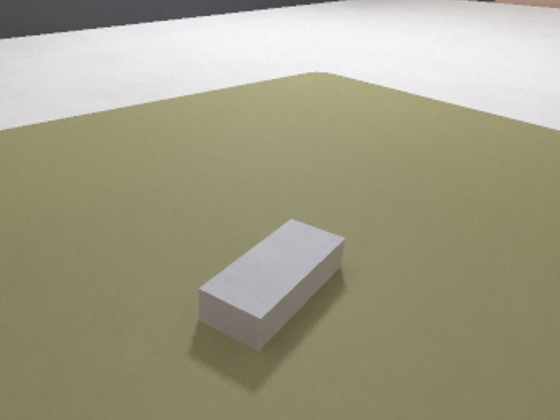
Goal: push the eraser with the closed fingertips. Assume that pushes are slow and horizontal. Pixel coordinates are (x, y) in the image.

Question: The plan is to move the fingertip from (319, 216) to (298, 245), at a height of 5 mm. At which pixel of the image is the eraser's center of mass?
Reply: (276, 276)

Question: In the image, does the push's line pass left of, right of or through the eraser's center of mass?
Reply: Through it

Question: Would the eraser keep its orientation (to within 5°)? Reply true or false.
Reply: true
